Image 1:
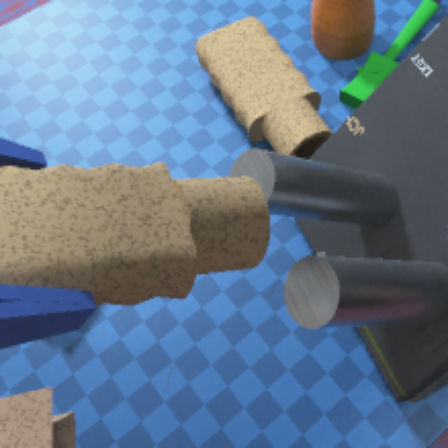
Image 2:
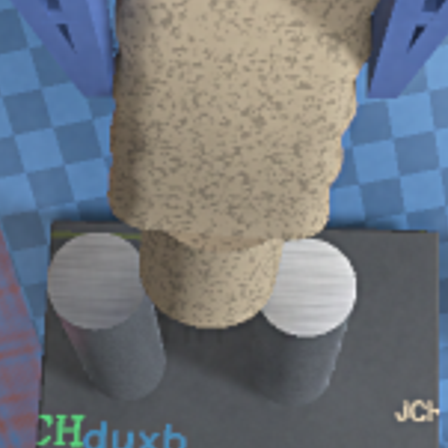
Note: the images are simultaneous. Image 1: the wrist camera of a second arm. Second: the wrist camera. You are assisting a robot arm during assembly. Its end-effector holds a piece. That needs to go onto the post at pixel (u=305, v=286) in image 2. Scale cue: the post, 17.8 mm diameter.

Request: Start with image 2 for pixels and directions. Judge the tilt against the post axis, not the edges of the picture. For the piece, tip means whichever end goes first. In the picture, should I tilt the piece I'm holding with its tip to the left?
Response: No

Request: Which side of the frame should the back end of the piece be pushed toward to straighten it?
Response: Left

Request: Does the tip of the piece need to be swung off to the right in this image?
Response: Yes.

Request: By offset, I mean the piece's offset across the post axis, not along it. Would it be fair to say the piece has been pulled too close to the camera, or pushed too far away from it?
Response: pulled

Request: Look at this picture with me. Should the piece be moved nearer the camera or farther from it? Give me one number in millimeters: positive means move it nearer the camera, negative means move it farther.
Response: -1.7 mm

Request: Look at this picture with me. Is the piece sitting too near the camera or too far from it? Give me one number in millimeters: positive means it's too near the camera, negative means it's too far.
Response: +1.7 mm

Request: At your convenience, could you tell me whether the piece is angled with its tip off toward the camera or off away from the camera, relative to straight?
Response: Toward

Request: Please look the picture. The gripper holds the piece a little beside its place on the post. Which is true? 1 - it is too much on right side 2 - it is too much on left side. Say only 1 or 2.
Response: 2
